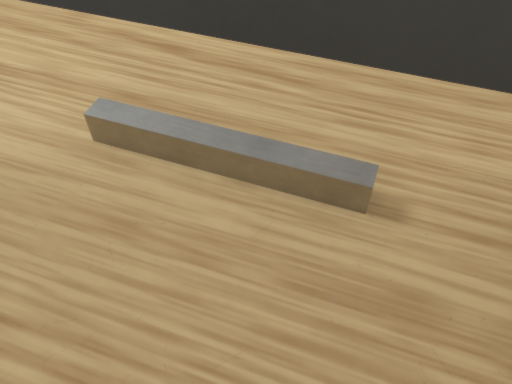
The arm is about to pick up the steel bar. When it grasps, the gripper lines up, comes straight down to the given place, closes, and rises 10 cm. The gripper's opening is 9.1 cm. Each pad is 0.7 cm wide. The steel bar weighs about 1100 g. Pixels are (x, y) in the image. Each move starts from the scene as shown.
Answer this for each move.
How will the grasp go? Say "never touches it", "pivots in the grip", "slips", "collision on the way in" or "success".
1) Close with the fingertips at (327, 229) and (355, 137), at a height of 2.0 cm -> pivots in the grip
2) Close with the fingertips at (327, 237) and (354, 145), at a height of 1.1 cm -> pivots in the grip
